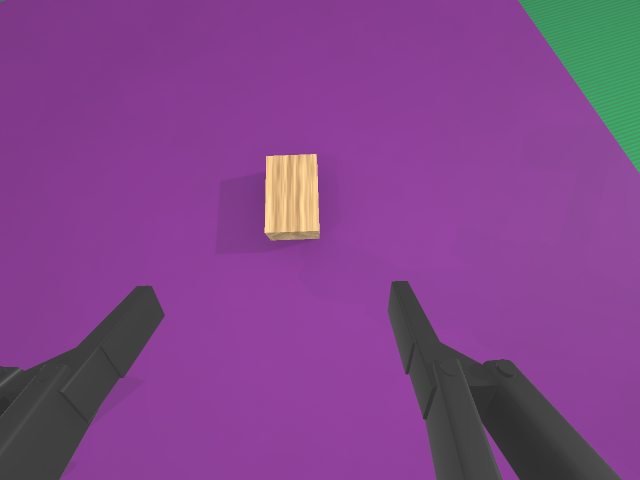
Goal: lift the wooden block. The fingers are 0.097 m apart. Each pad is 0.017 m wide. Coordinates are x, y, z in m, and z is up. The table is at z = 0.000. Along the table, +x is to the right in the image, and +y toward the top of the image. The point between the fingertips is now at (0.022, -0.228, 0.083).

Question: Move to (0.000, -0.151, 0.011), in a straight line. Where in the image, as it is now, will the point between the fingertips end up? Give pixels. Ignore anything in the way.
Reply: (266, 197)

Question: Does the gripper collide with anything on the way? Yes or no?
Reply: No

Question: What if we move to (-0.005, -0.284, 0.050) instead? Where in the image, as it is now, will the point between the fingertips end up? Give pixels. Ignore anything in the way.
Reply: (225, 418)

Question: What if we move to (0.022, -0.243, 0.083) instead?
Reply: (271, 334)

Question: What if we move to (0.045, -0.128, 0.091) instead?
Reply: (324, 84)

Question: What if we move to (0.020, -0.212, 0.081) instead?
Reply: (270, 260)

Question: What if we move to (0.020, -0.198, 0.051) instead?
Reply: (282, 246)

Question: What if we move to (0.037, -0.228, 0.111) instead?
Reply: (303, 295)

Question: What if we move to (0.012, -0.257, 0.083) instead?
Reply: (243, 374)
